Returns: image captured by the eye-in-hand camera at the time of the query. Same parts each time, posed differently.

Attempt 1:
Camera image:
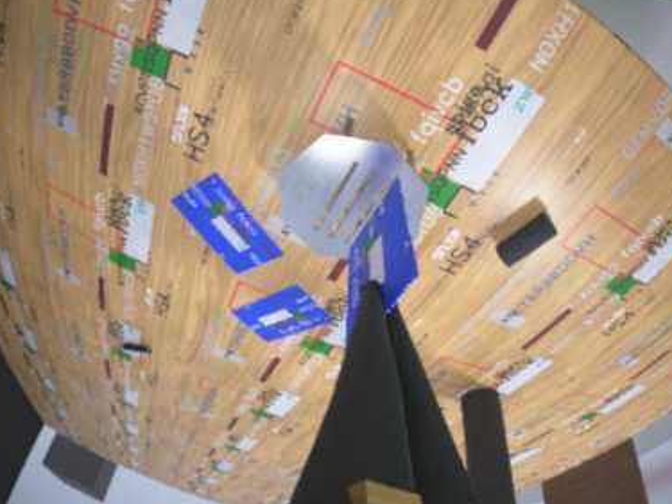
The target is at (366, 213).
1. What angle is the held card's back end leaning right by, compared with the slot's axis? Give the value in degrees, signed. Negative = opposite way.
4

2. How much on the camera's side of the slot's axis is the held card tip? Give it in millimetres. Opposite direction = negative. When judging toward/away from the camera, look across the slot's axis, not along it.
9.0

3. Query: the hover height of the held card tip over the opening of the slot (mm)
11.9 mm

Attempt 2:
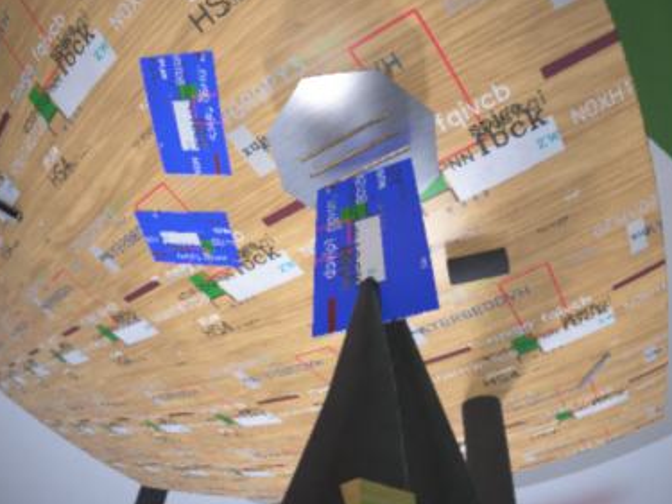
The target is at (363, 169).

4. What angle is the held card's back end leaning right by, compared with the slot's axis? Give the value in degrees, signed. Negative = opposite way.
8

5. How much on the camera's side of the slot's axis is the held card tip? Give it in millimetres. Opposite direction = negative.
-0.2

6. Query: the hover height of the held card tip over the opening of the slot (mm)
4.5 mm

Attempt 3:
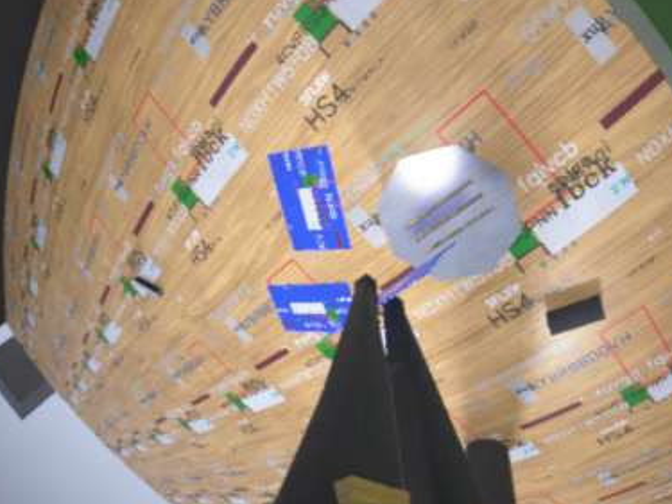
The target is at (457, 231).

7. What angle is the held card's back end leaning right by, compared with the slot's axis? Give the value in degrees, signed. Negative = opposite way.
-6

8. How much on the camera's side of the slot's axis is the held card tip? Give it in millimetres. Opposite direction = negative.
-14.8

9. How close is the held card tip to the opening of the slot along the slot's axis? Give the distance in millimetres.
Can't tell exactly from this far: roughly 21 to 48 mm. A closer look would help.

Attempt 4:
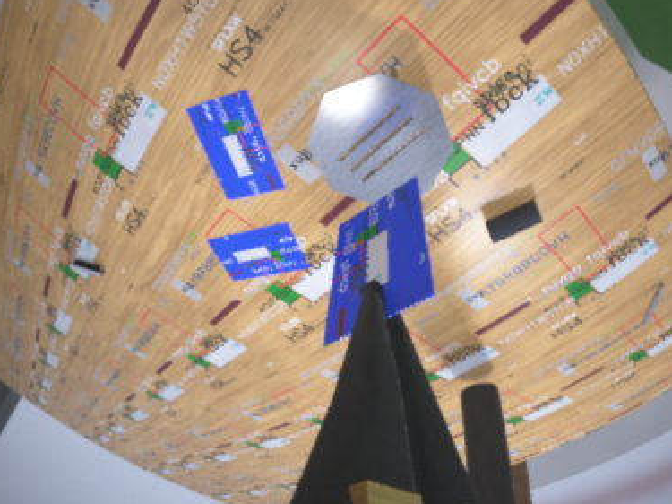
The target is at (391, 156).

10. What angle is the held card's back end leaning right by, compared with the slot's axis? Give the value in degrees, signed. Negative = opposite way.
2

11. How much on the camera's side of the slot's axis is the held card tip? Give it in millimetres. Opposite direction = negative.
-5.6

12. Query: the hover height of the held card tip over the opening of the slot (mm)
44.1 mm

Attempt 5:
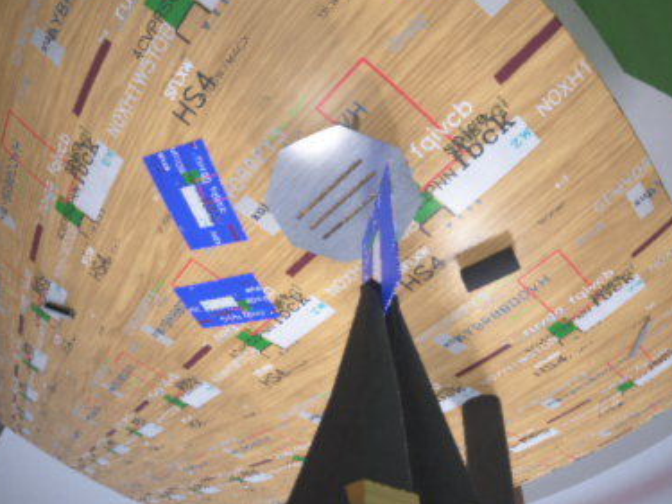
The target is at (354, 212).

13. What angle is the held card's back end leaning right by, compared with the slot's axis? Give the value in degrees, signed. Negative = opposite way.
1

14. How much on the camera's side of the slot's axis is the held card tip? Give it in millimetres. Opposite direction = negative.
12.9

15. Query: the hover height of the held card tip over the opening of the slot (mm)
10.6 mm
